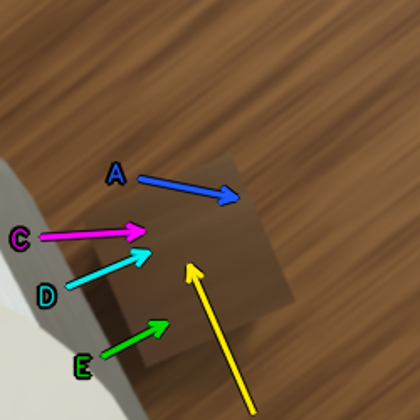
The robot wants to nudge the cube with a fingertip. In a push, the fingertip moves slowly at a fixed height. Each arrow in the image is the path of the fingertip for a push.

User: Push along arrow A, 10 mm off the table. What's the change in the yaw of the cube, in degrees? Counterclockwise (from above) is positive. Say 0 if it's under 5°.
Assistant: -25
